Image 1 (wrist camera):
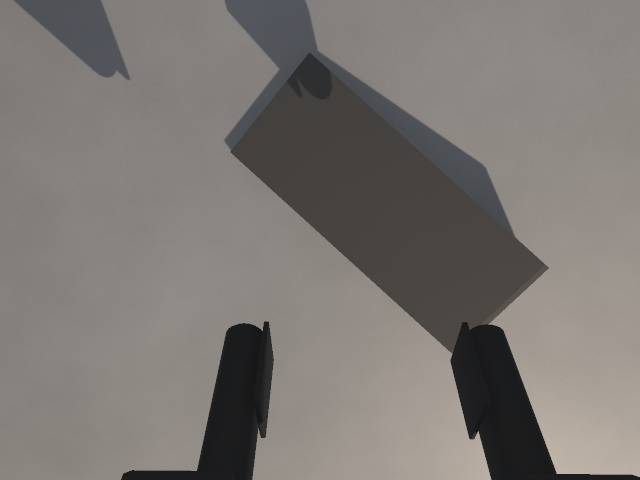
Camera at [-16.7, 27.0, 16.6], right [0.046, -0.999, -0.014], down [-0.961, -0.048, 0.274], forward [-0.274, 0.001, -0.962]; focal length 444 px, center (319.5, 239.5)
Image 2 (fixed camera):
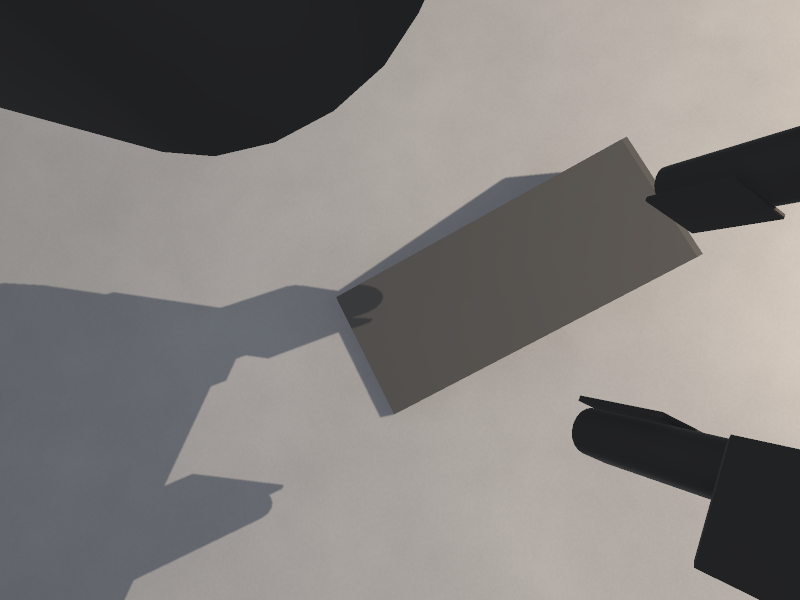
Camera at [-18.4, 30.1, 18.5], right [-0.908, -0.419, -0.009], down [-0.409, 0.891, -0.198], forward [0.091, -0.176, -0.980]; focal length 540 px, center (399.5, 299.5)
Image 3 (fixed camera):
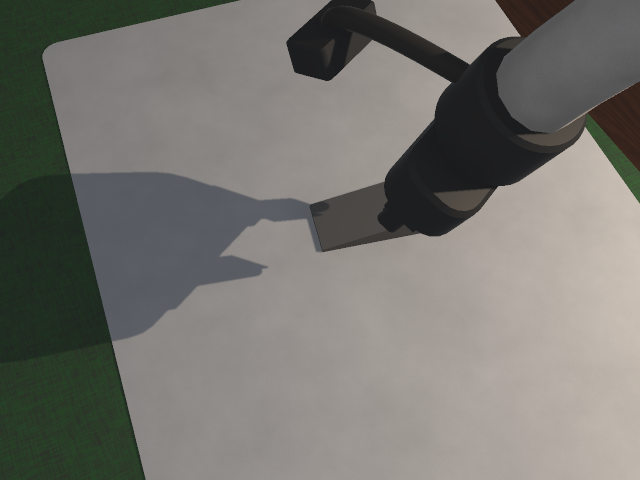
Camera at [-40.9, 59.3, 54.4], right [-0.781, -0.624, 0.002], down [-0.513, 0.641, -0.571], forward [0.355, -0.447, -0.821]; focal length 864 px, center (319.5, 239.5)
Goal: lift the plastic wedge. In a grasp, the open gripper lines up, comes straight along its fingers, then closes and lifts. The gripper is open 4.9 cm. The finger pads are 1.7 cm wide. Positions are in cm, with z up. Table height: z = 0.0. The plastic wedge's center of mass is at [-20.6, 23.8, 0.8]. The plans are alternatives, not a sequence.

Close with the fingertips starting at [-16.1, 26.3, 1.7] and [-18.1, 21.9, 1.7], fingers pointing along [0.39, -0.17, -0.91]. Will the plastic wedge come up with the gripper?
No.

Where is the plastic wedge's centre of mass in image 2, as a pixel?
[542, 262]

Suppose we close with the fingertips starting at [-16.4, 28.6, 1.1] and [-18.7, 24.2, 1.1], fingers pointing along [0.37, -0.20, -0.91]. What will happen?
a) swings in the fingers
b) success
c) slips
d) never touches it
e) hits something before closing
e
